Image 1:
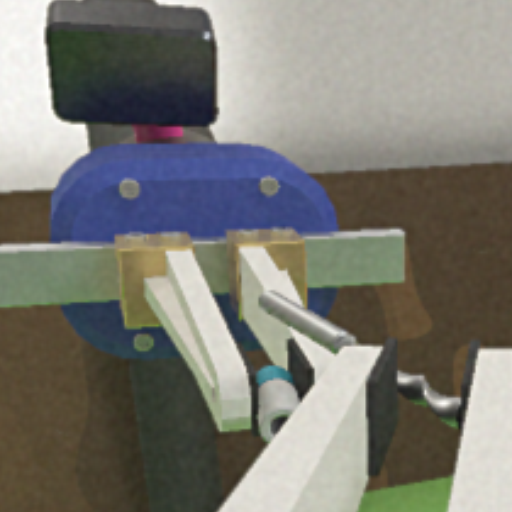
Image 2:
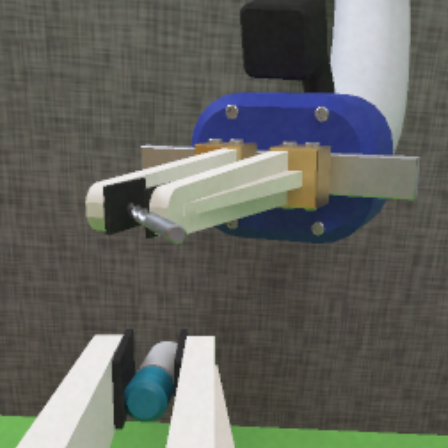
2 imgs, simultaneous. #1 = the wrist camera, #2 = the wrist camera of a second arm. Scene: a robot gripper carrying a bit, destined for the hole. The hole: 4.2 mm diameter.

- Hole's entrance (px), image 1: (282, 428)
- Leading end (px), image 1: (268, 300)
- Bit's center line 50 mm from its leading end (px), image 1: (437, 401)
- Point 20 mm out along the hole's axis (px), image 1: (292, 474)
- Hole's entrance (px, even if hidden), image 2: (168, 359)
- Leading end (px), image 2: (177, 234)
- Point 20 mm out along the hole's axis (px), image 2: (184, 331)
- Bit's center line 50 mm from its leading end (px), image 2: (135, 212)
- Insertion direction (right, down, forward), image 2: [-0.05, 0.29, -0.95]
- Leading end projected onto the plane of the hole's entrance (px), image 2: (174, 237)
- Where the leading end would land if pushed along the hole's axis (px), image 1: (266, 294)

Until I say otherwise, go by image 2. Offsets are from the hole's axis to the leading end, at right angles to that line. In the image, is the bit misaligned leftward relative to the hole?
No

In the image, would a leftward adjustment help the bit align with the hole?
Yes

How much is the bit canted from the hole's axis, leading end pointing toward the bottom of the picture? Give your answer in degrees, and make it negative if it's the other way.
-2

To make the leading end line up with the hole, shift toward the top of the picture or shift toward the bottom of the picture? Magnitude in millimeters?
Down, 24 mm

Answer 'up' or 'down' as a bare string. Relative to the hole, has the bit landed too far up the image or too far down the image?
up

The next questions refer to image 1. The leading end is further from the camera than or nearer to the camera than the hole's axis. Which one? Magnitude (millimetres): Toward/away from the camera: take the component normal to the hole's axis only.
Nearer, 24 mm

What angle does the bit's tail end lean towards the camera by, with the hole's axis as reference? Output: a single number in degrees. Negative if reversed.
-6
